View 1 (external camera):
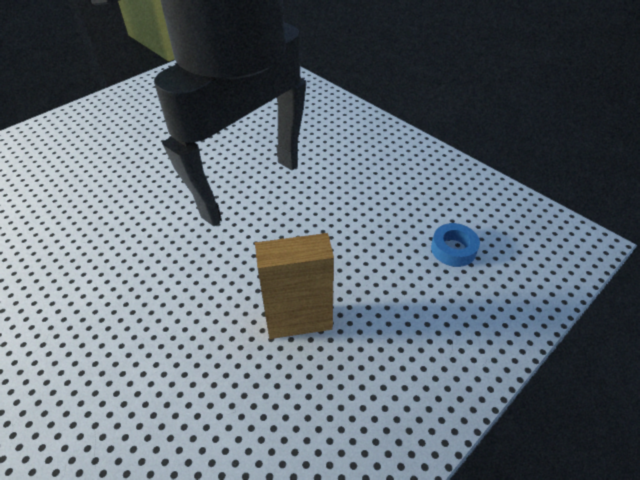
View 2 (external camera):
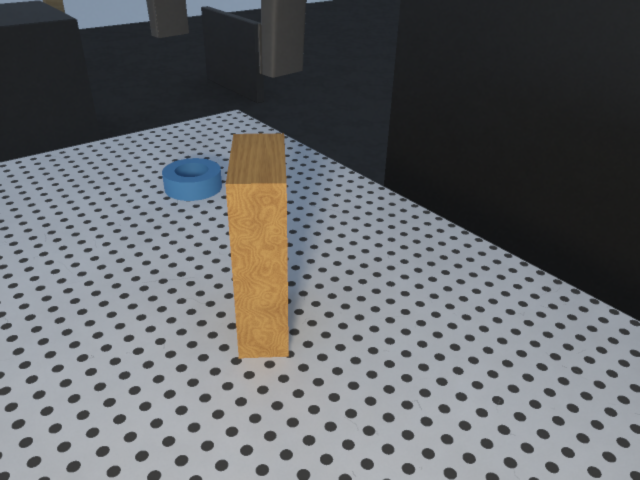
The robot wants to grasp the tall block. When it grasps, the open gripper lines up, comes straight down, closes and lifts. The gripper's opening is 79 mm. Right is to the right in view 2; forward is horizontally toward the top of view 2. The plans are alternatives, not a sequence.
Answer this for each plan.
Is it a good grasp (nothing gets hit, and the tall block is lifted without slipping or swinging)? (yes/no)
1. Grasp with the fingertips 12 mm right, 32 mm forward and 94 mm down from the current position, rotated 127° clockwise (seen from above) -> yes
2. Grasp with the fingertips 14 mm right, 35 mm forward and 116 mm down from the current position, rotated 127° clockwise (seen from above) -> yes
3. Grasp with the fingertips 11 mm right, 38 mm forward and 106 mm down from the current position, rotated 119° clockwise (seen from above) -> yes
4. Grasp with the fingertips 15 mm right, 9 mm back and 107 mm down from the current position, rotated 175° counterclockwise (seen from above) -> no
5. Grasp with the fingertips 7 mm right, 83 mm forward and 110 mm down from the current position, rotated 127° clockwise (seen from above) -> no
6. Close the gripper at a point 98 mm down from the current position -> no
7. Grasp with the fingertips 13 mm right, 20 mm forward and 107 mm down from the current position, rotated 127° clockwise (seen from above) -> yes
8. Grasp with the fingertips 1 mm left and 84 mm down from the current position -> no
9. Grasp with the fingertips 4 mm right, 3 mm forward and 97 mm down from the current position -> no
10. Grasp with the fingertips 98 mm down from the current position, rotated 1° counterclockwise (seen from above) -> no
